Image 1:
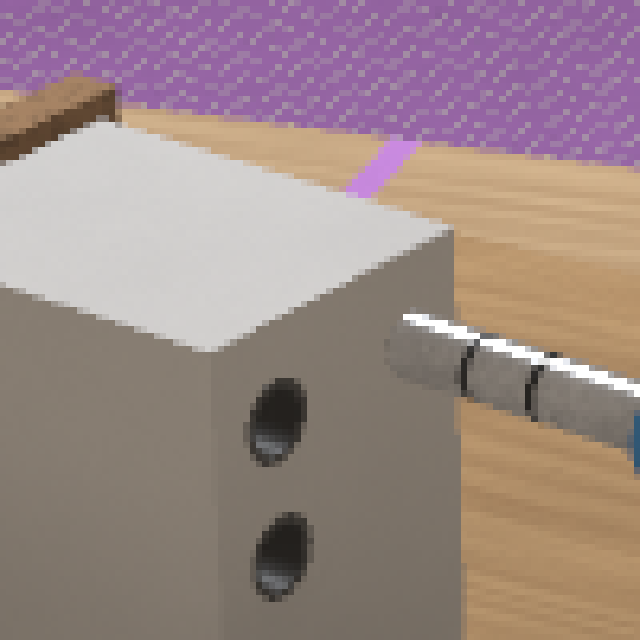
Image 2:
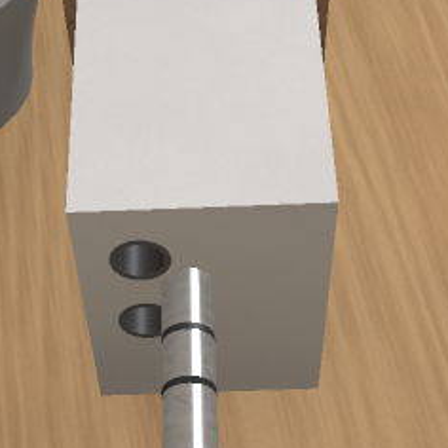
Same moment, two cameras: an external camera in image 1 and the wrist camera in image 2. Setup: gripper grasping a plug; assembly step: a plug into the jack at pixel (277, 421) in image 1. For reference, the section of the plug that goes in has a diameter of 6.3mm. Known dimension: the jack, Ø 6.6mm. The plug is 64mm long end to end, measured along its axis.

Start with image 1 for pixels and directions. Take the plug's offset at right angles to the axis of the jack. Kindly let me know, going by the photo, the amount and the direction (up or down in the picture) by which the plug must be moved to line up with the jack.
Down, 10.3 mm
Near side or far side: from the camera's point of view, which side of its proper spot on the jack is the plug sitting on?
Far side
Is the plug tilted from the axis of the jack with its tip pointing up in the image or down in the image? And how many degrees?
0 degrees
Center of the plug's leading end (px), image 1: (402, 341)
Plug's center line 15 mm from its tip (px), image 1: (533, 383)
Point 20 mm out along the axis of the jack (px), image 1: (448, 478)
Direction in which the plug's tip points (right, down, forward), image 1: [-0.79, -0.26, 0.55]
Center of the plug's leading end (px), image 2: (187, 278)
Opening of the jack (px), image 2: (140, 260)
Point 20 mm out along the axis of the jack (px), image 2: (139, 385)
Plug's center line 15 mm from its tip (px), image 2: (189, 379)
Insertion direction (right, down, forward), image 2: [-0.02, -0.85, 0.52]
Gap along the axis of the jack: 9.7 mm
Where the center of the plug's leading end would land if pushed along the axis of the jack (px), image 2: (185, 218)
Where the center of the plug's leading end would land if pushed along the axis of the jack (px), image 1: (320, 315)
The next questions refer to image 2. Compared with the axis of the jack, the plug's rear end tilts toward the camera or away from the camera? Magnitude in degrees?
0 degrees
